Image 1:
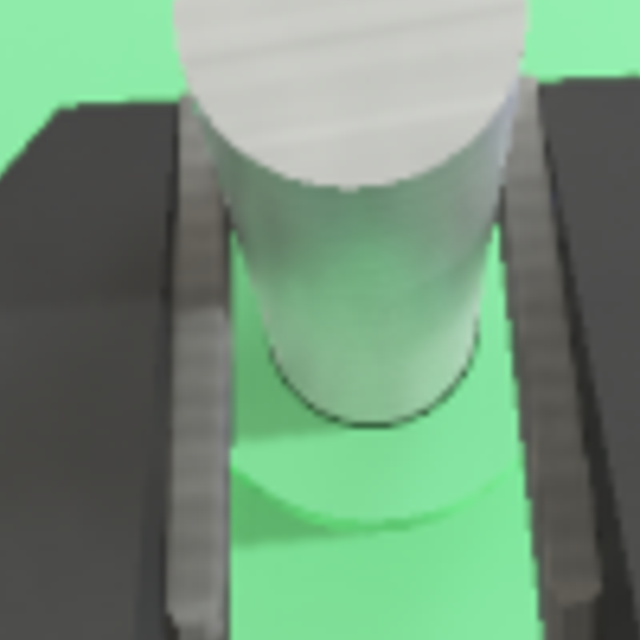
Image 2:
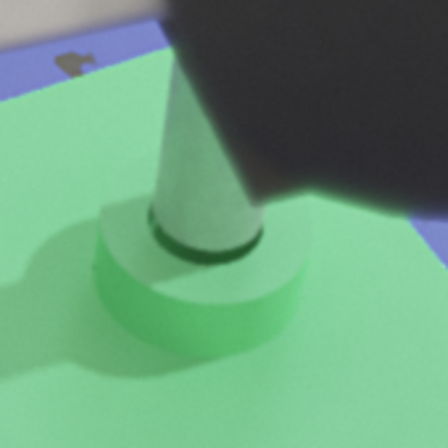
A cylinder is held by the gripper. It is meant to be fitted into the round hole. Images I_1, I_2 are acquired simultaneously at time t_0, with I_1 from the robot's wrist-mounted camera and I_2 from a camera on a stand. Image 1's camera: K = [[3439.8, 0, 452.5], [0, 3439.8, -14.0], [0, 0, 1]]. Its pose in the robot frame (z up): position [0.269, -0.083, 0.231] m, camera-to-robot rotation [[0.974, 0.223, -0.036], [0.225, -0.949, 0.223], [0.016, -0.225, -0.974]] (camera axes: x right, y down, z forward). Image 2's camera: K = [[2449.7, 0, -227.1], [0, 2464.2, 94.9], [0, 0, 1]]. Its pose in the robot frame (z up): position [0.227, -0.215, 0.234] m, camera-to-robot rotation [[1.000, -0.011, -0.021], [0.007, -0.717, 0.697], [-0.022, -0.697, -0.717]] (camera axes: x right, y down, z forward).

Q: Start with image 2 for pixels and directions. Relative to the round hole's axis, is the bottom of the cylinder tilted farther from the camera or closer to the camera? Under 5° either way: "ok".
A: ok

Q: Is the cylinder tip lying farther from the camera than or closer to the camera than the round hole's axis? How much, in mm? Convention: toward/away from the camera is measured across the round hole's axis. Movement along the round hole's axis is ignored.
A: Closer, 0.1 mm
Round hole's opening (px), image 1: (372, 320)
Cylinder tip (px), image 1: (372, 318)
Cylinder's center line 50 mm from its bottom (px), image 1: (359, 144)
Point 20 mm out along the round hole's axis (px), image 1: (369, 262)
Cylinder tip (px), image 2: (208, 207)
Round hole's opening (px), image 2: (205, 221)
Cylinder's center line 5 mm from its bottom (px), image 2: (214, 171)
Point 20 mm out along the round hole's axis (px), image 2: (229, 71)
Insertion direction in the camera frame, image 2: [0.02, 0.70, 0.72]
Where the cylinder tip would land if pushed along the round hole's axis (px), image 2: (206, 222)
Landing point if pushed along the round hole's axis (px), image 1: (372, 324)
